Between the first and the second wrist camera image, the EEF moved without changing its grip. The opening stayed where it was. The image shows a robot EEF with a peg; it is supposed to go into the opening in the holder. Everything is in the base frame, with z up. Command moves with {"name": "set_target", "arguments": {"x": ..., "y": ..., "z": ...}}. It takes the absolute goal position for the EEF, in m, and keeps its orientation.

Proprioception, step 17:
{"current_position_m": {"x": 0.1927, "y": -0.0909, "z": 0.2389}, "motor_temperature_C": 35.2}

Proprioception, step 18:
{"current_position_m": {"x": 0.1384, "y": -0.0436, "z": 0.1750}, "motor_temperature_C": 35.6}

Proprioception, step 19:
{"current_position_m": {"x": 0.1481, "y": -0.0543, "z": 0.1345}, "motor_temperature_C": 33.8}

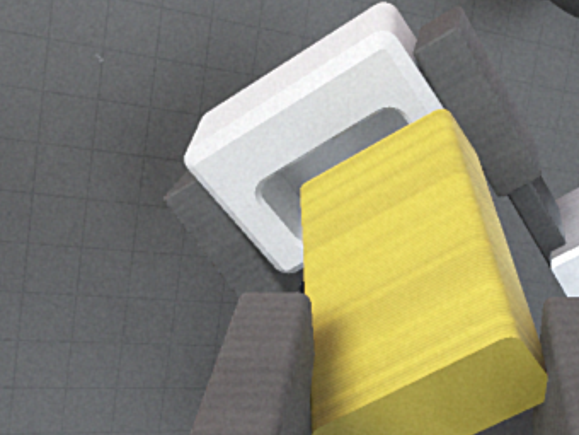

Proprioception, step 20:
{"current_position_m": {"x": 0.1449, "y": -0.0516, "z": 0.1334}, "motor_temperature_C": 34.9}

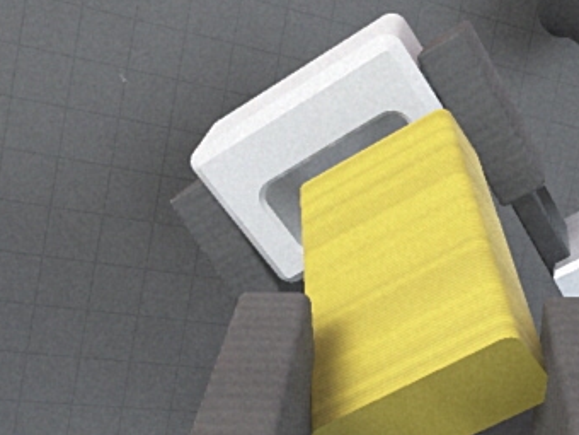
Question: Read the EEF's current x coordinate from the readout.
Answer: 0.1449 m
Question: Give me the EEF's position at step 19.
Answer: {"x": 0.1481, "y": -0.0543, "z": 0.1345}
